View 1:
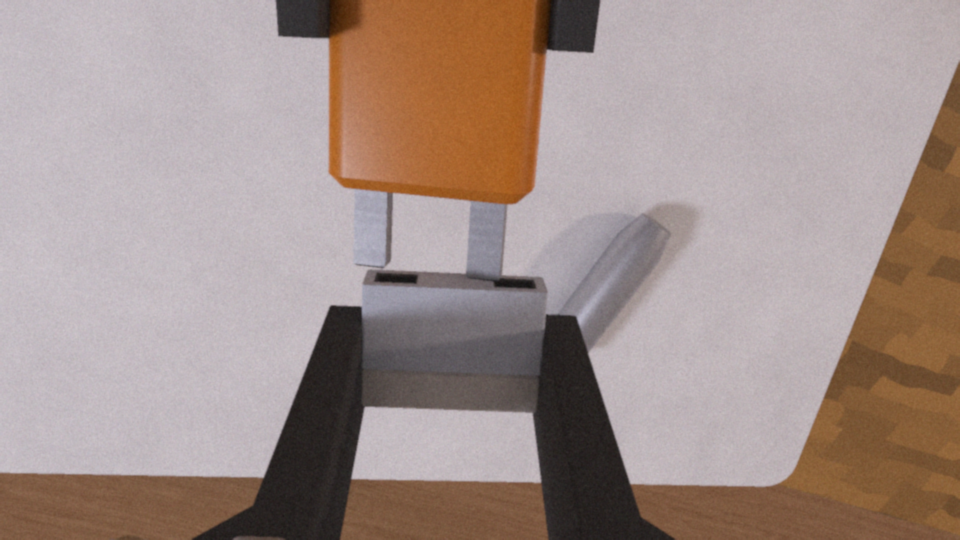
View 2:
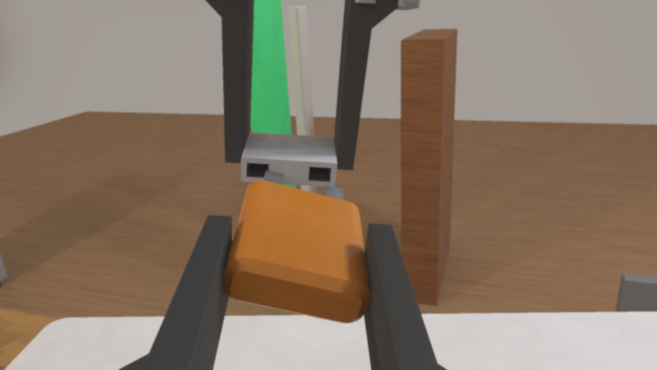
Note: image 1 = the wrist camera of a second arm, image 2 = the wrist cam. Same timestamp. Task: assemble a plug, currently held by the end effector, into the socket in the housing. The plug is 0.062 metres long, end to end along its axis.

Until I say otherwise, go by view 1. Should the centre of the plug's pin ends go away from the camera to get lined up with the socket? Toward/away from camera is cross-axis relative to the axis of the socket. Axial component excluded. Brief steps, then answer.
View 1: tip at [427, 271], socket at [455, 280]
View 2: tip at [303, 184], socket at [288, 172]
Let g be the gap along the axis, d the offset away from view 1's camera, and s the offset to the right in view 1
s ≈ -5.4 mm
In view 1 it looks 1.6 mm out along the axis: 0.95 g + 0.32 d + 0.01 s = 1.6
In view 2 it looks 3.6 mm out along the axis: 0.44 g + 0.9 d + 0.05 s = 3.6
Solving: g = 0.4 mm, d = 4.1 mm
Answer: no

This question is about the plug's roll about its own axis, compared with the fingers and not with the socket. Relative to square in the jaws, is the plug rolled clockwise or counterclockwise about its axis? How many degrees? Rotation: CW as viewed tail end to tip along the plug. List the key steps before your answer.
Across its tip, its midline runs from [356, 262] to [500, 279]
Square in the fingers, that would run from [353, 267] to [501, 275]
So it's rolled about 12° clockwise
Answer: 12° clockwise

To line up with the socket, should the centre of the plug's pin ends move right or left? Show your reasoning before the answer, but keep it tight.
Tip at [427, 271], socket at [455, 280]
Gap along the axis ≈ 0.3 mm
Pushed straight in, it lands at [427, 272]
Its miss has a component of 28.4 px left
Scale that way ≈ 5.29 px/mm
Offset = 28.4 / 5.29 = 5.4 mm
Answer: right

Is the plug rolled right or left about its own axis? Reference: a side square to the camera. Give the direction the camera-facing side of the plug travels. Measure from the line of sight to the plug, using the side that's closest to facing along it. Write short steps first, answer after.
Across its tip, its midline runs from [356, 262] to [500, 279]
Square to the camera, that would run from [353, 267] to [501, 274]
So it's rolled about 13° left
Answer: left

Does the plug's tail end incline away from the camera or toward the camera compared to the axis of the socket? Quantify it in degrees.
0°

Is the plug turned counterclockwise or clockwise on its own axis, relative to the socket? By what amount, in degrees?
12° clockwise

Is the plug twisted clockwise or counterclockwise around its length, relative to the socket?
clockwise
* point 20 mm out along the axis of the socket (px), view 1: [460, 174]
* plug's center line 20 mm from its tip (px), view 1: [432, 167]
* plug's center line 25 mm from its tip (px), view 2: [301, 220]
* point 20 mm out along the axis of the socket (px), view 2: [286, 199]
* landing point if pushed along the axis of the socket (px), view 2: [303, 183]
